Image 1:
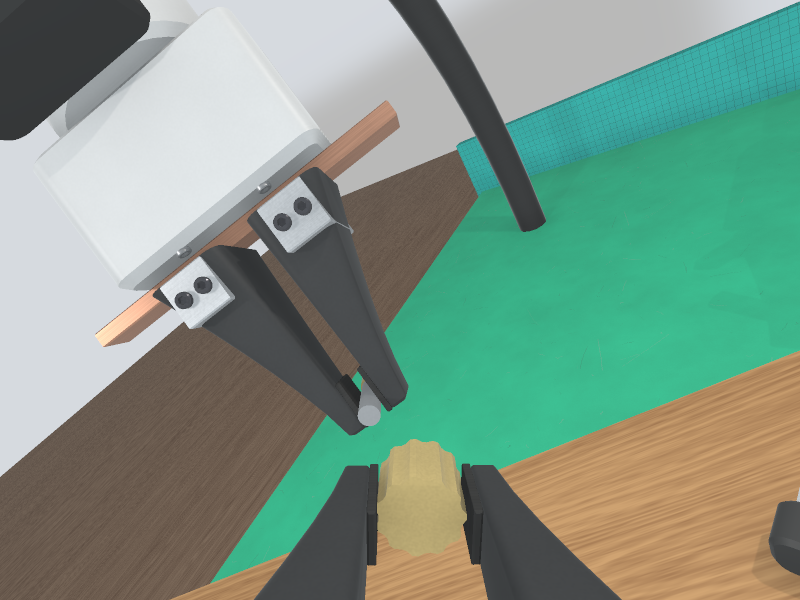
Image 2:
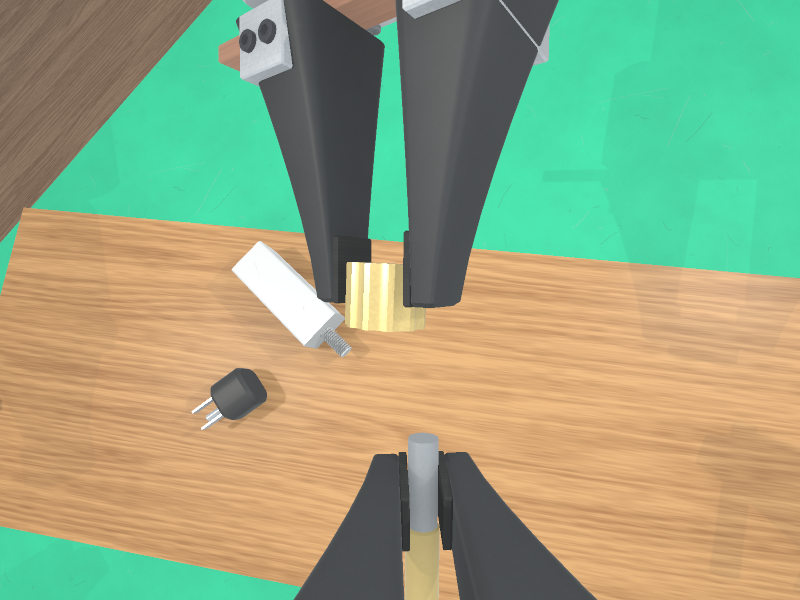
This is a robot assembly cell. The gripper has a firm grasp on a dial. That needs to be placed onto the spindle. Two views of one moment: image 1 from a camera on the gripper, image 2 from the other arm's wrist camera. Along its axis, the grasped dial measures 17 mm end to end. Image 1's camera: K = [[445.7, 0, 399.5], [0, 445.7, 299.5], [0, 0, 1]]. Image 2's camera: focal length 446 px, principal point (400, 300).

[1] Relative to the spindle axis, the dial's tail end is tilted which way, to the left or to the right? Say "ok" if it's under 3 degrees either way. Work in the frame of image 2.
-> ok
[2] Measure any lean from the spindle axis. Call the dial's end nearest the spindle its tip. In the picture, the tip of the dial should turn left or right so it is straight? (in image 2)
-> right
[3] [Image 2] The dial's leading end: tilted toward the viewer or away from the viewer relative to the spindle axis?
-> Away
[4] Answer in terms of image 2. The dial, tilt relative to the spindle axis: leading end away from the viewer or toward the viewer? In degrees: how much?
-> Away, 2 degrees
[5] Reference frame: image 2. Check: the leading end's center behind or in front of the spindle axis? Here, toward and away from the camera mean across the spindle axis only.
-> Behind
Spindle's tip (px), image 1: (369, 415)
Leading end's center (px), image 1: (419, 474)
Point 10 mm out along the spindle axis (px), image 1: (367, 431)
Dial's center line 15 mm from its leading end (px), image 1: (420, 513)
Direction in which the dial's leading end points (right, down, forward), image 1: [0.03, -0.22, 0.97]
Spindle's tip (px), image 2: (423, 438)
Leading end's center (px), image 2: (385, 325)
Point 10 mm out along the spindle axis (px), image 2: (423, 397)
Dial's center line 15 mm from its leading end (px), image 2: (387, 269)
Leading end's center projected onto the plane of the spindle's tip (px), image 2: (384, 421)
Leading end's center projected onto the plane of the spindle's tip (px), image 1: (414, 426)
